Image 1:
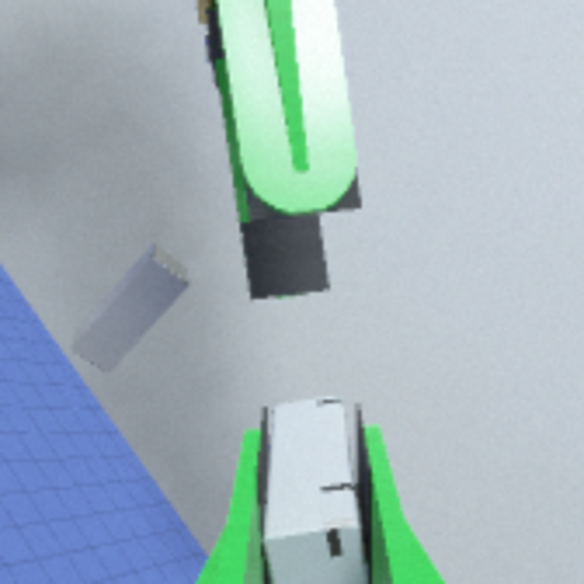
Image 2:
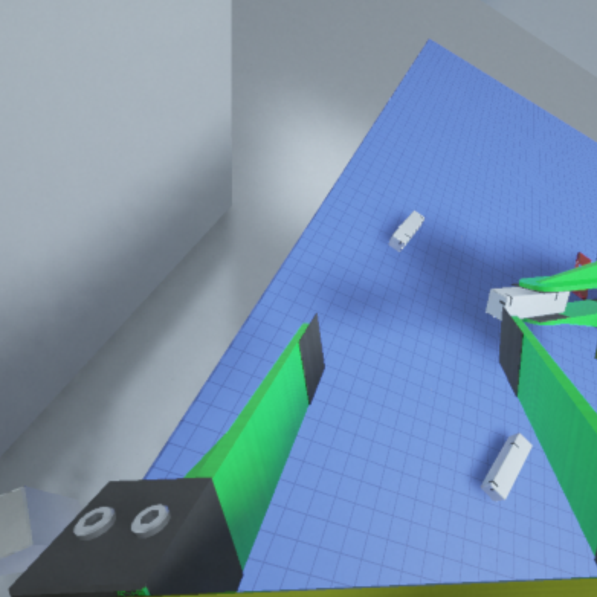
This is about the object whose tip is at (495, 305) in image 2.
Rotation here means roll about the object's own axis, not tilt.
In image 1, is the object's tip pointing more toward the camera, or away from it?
away

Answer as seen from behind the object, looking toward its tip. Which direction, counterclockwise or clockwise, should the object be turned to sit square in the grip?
clockwise
